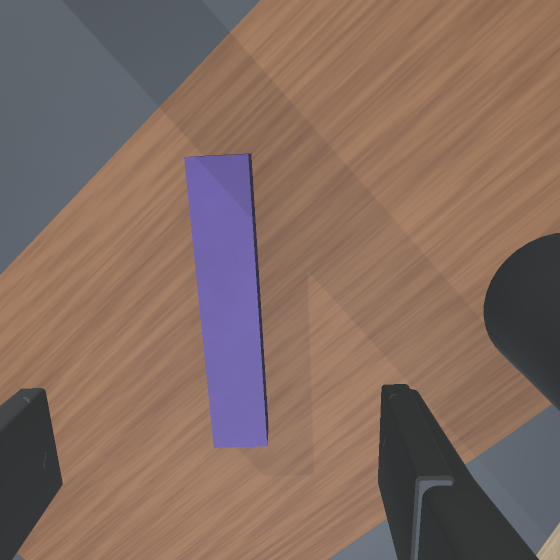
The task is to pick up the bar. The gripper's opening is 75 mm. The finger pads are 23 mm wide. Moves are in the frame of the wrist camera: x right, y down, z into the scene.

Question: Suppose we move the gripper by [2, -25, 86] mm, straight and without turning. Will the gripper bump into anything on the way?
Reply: No.

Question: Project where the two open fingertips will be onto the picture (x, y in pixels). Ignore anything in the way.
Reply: [159, 308] and [339, 305]

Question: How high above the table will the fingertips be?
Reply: 49 mm

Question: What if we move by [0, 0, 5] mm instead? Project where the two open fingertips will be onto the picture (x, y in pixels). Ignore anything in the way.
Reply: [64, 431] and [375, 428]
